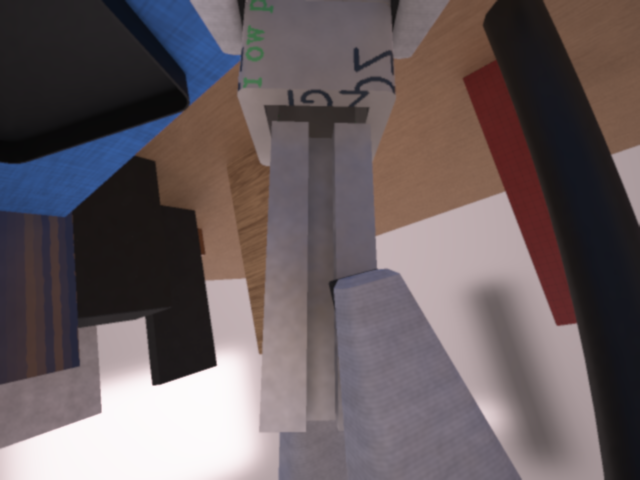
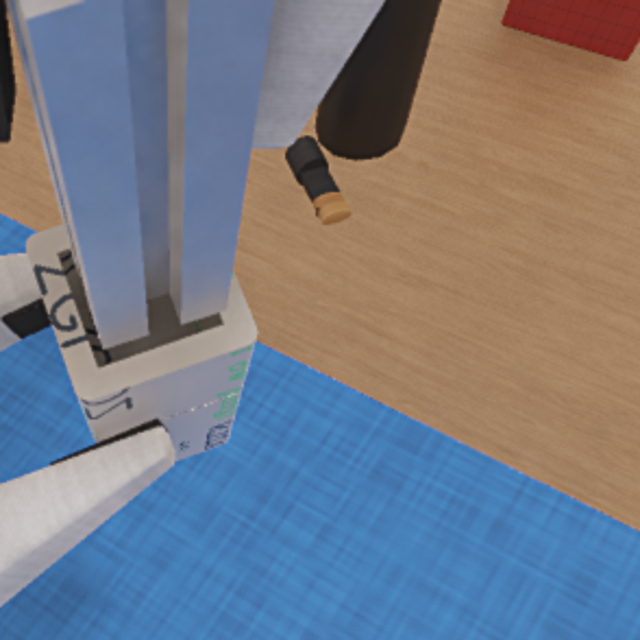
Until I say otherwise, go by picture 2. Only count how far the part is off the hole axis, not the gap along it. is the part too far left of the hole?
no

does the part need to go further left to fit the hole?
yes

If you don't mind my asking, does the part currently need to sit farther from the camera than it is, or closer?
closer

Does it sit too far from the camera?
Yes.

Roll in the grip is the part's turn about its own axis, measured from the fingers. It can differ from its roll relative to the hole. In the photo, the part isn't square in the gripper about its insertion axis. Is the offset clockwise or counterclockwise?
Counterclockwise

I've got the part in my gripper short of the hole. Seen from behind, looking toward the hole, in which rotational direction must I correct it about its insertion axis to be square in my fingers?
Clockwise

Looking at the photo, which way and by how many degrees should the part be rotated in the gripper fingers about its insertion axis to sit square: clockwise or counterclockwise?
clockwise, 18°

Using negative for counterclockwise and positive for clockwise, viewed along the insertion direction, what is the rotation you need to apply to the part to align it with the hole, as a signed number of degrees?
-2°
